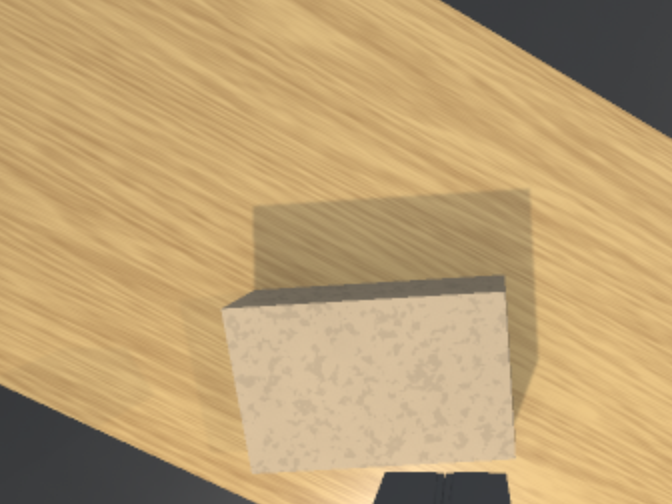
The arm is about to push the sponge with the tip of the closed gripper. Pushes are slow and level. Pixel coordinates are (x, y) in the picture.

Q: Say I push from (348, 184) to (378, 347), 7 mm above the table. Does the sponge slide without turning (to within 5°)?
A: Yes
